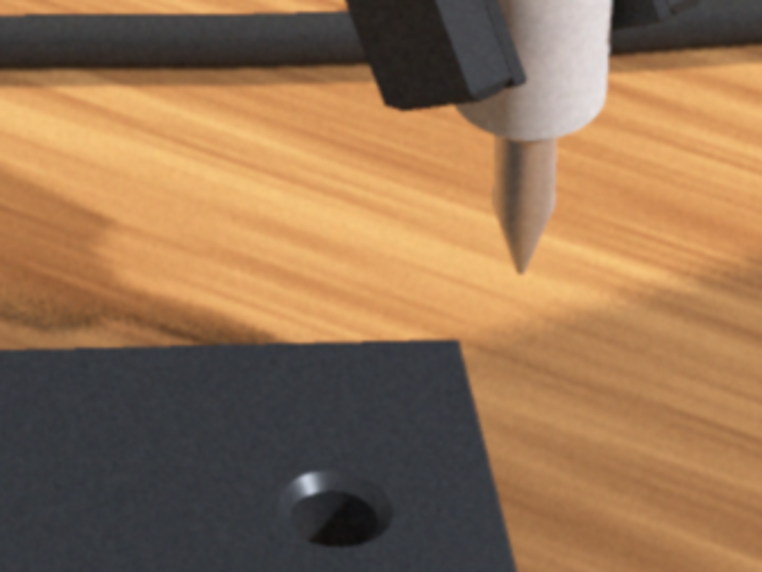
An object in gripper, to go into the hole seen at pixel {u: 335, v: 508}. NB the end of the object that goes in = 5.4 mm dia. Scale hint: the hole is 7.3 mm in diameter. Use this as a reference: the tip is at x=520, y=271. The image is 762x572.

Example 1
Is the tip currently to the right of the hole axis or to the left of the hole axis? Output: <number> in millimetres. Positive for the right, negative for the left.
14
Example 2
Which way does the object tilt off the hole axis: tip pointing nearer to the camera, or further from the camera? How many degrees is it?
Further, 8°
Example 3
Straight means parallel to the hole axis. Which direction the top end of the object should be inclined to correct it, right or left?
It should be inclined to the right.
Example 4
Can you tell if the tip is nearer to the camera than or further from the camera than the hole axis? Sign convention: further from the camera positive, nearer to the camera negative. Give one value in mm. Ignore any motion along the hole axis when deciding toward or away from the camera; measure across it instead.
30
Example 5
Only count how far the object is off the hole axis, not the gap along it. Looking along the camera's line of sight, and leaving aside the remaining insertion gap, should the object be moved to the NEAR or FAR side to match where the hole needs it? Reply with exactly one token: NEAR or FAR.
NEAR
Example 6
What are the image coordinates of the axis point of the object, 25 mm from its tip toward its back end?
x=528, y=57
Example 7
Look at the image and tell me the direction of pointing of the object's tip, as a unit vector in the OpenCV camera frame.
[0.03, 0.75, 0.66]
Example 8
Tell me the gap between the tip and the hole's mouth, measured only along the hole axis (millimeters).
4 mm
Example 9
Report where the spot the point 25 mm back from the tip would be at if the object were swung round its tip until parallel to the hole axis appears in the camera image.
x=548, y=35
